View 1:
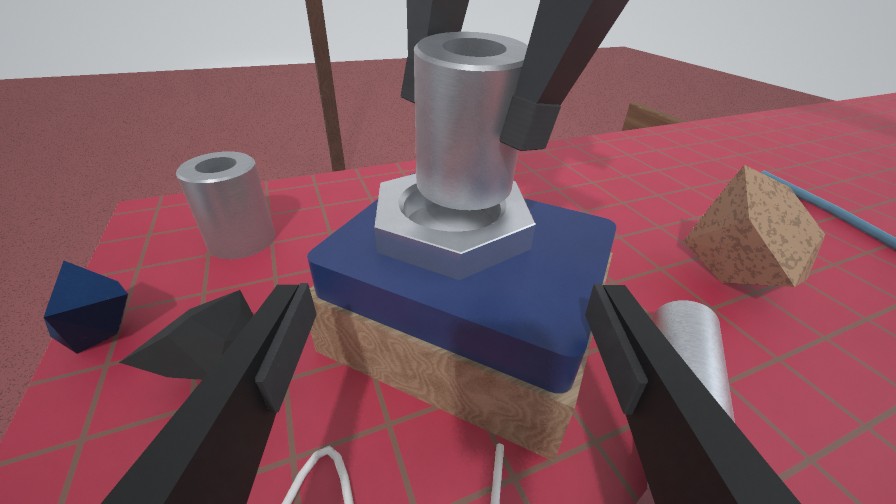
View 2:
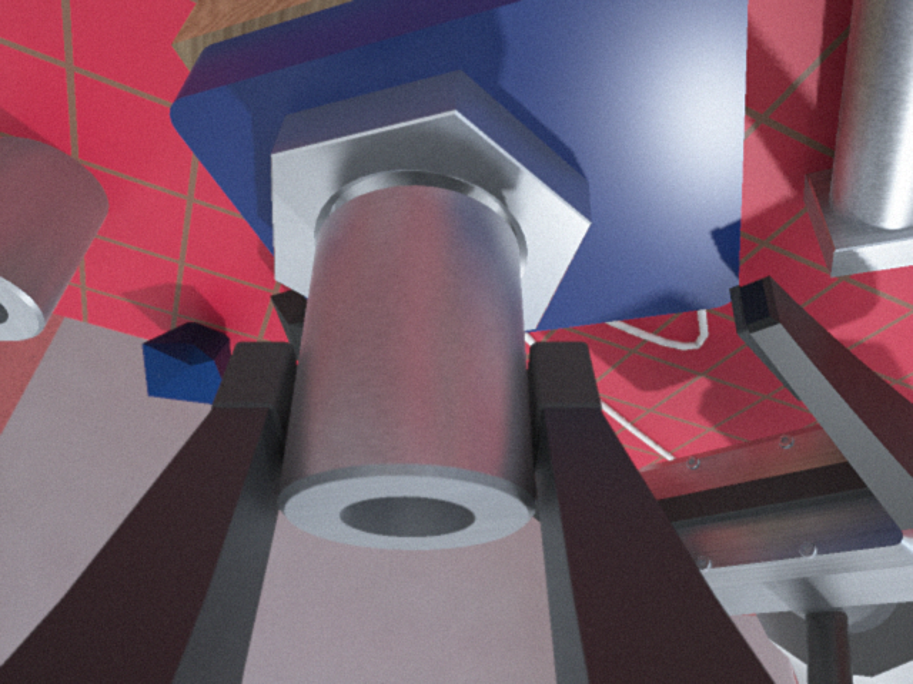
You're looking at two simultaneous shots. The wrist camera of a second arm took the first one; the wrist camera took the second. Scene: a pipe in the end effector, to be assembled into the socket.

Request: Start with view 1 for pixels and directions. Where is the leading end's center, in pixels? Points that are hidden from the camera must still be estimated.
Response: [464, 181]

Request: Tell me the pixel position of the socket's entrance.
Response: [452, 201]

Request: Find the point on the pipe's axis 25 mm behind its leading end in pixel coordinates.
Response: [468, 123]

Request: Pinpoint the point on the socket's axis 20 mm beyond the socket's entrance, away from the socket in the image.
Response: [454, 155]

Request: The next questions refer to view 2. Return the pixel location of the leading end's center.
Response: [418, 259]

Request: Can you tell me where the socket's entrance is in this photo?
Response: [420, 254]

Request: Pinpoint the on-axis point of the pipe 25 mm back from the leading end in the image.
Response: [413, 371]

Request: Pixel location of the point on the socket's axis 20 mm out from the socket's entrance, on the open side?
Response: [409, 331]

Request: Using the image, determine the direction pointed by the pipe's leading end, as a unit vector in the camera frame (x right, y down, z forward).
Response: [0.00, -0.85, 0.53]

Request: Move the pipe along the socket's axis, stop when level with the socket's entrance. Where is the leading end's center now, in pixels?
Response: [422, 233]

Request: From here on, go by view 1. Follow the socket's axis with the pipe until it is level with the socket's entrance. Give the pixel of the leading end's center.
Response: [463, 196]

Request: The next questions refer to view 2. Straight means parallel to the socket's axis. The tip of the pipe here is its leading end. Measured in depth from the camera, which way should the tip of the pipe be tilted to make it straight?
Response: Away from the camera

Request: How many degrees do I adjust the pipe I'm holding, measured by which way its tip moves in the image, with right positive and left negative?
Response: 5°

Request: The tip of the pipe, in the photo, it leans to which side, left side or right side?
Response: left

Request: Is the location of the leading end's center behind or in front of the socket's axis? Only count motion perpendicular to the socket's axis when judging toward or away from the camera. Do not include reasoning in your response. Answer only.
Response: In front

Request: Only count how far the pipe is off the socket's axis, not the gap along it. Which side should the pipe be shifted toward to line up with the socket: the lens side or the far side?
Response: the far side

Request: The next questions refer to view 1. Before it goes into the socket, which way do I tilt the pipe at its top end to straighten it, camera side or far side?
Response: Far side

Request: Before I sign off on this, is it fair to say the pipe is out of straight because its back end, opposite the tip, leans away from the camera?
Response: No
